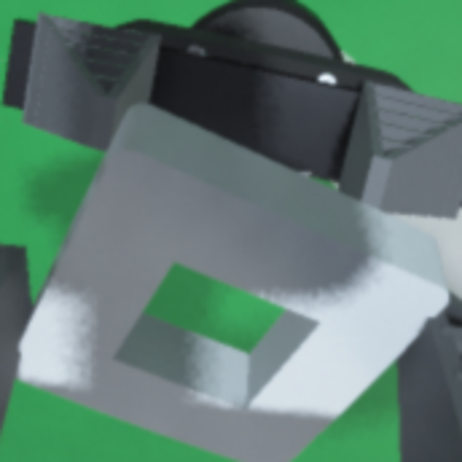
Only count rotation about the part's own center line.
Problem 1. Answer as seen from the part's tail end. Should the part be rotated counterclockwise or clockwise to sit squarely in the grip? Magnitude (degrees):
22° counterclockwise
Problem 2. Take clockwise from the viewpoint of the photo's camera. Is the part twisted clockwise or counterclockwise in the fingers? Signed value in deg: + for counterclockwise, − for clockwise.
-22
